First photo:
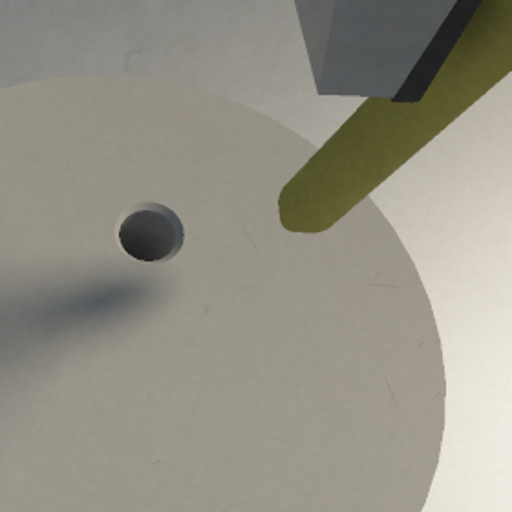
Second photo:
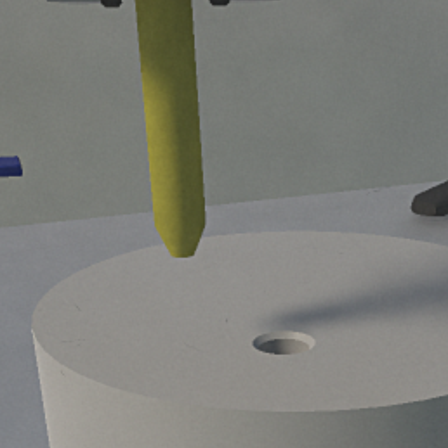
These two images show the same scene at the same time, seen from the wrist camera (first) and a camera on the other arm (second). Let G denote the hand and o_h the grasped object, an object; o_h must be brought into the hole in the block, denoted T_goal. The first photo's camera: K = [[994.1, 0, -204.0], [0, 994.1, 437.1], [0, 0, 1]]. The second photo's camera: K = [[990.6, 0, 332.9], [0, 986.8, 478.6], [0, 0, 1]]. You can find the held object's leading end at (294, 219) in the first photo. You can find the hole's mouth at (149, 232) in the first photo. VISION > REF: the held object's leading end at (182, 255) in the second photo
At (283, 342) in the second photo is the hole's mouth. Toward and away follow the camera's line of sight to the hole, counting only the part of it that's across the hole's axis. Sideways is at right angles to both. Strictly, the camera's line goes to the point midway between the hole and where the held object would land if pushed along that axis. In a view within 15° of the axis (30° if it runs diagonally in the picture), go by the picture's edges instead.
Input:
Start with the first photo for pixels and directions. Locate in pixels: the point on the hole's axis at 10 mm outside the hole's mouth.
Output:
(173, 193)
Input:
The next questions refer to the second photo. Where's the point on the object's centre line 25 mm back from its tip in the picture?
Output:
(166, 43)
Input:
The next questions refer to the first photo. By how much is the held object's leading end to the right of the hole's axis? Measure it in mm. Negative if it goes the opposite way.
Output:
12.1
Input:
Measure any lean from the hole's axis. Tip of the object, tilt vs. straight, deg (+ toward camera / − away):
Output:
-3°
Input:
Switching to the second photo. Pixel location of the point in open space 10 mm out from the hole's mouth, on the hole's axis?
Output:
(282, 269)
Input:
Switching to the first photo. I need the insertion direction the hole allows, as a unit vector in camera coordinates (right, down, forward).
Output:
[0.06, 0.25, 0.97]
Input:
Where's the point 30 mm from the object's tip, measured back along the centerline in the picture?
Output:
(452, 67)
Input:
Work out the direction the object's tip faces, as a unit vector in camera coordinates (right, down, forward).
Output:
[0.06, 0.19, 0.98]
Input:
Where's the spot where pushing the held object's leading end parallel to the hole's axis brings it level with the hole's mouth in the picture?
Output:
(253, 262)
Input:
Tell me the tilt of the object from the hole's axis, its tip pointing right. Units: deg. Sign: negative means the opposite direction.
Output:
-2
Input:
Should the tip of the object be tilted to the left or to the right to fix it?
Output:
The tip should be tilted to the right.
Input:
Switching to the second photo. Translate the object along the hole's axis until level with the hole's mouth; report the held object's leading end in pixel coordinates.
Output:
(188, 339)
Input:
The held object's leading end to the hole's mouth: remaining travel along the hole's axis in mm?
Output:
11.6 mm
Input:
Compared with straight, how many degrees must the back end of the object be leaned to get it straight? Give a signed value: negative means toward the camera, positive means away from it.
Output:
-3°
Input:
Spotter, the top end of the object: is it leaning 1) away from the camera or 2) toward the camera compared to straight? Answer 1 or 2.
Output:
1
